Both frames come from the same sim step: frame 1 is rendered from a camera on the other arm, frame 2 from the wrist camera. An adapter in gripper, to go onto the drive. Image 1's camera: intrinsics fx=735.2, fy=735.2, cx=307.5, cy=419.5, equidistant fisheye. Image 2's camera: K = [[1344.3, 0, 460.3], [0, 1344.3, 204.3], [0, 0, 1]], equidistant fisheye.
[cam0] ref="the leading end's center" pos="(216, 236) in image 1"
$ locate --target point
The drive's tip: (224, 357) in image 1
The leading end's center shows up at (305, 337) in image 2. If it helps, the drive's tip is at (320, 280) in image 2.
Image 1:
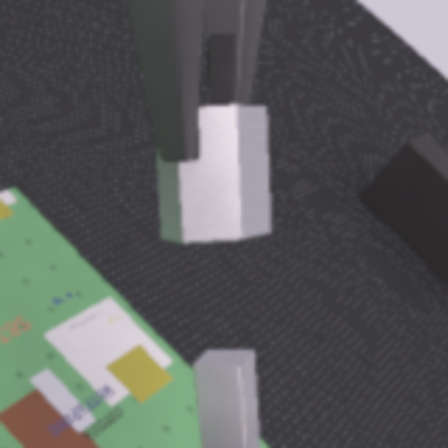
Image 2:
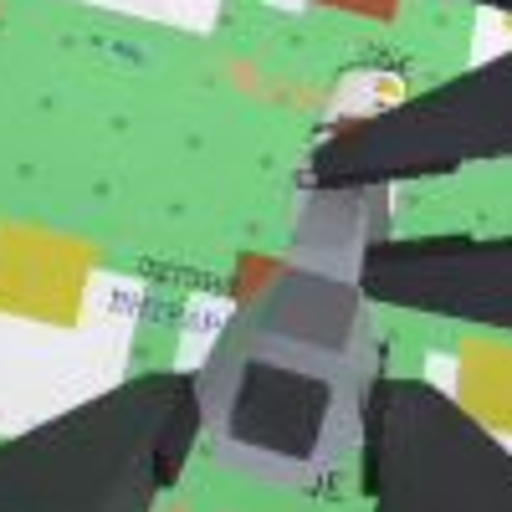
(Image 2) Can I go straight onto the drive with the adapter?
No. Roll the adapter 16° anticlockwise, as seen from its back end. Then push it straight on.
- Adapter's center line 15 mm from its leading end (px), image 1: (212, 153)
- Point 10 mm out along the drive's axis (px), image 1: (220, 306)
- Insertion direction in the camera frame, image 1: [0.03, 0.92, 0.39]
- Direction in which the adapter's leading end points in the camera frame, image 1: [0.03, 0.93, 0.36]
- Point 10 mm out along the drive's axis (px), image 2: (314, 303)
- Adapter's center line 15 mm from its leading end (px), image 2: (288, 383)
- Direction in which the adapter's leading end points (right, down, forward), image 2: [0.02, -0.26, 0.97]
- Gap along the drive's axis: 23.1 mm
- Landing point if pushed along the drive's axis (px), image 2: (320, 280)
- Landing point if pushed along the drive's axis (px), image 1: (224, 357)
